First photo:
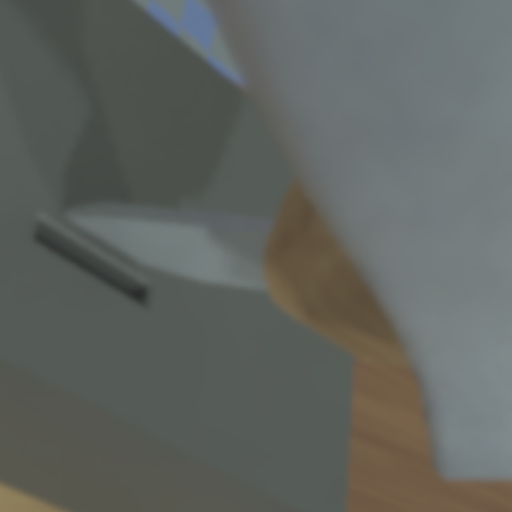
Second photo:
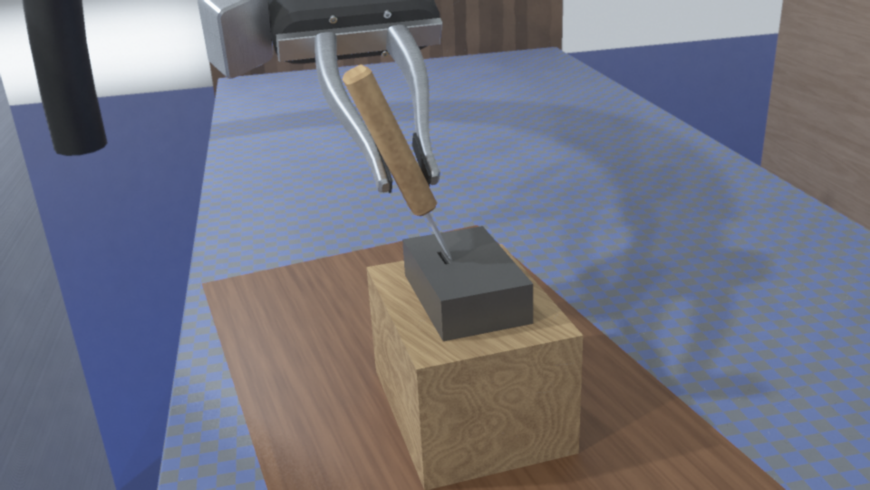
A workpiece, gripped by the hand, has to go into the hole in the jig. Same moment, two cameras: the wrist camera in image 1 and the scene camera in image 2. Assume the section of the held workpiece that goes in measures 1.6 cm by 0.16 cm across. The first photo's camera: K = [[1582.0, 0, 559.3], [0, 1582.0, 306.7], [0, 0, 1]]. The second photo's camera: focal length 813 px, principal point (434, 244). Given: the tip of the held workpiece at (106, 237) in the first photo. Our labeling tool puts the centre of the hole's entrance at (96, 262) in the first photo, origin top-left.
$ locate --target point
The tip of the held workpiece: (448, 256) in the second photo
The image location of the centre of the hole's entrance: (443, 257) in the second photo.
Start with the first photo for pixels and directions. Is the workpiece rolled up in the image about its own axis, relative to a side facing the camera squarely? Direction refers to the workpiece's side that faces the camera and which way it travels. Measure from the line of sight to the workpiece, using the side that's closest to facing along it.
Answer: Yes
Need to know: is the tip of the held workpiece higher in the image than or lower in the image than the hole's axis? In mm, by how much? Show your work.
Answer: Tip at (106, 237), hole at (96, 262)
Gap along the axis ≈ 0.5 mm
Pushed straight in, it lands at (102, 238)
Its miss has a component of 20.8 px up in the image
Scale that way ≈ 9.29 px/mm
Offset = 20.8 / 9.29 = 2.2 mm
So: 2.2 mm higher
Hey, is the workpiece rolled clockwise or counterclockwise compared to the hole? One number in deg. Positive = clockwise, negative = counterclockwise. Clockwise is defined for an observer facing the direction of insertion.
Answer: 0
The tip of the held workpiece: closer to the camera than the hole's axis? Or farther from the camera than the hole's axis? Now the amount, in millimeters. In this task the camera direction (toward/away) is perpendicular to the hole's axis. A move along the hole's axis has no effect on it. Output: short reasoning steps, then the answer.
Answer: The first photo: tip at (106, 237), hole at (96, 262)
The second photo: tip at (448, 256), hole at (443, 257)
Let g be the gap along the axis, d the offset away from the first photo's camera, and s the offset downward in the first photo
s ≈ -2.2 mm
In the first photo it looks 1.9 mm out along the axis: 0.77 g + 0.63 d + 0.01 s = 1.9
In the second photo it looks 0.7 mm out along the axis: 0.9 g - 0.26 d - 0.36 s = 0.7
Solving: g = 0.6 mm, d = 2.3 mm
So: 2.3 mm farther
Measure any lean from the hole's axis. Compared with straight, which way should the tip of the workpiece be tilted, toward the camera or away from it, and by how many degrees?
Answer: Toward the camera, 16°
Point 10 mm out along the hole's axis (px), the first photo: (168, 239)
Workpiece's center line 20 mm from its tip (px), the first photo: (232, 252)
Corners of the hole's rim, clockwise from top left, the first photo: (40, 216), (150, 285), (147, 305), (37, 238)
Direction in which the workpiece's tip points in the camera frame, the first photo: [-0.81, -0.10, 0.58]
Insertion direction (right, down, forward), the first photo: [-0.88, 0.23, 0.41]
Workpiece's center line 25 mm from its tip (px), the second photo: (431, 221)
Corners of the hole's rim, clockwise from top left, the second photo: (437, 251), (441, 251), (449, 263), (445, 264)
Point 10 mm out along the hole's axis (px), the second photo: (442, 241)
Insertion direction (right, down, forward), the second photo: [0.05, 0.90, 0.43]
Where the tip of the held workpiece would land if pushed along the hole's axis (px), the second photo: (448, 256)
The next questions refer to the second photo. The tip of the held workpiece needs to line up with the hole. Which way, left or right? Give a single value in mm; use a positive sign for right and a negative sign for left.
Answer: -3.2
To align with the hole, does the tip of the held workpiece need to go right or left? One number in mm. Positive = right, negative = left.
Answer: -3.2
